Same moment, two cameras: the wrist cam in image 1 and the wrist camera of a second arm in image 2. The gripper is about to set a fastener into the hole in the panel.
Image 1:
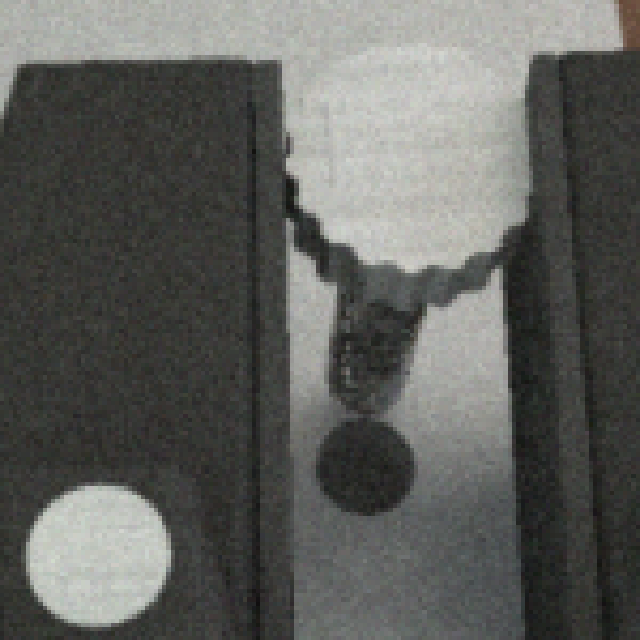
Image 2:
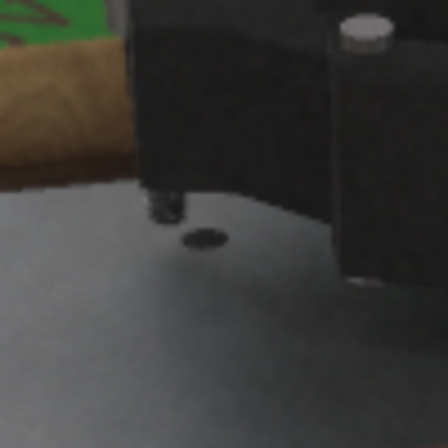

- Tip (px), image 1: (364, 376)
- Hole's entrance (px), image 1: (365, 466)
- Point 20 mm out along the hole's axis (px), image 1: (408, 310)
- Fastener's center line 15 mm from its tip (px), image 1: (392, 250)
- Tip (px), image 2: (166, 219)
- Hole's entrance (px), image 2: (204, 239)
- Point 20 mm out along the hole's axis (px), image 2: (195, 47)
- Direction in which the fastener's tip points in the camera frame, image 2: [0.03, 0.93, 0.35]
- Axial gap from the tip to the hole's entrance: 2.5 mm
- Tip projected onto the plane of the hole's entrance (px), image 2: (168, 242)
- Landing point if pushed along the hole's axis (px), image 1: (360, 394)
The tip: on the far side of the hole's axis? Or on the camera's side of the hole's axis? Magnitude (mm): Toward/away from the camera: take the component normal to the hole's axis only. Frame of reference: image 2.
0.3 mm to the camera's side
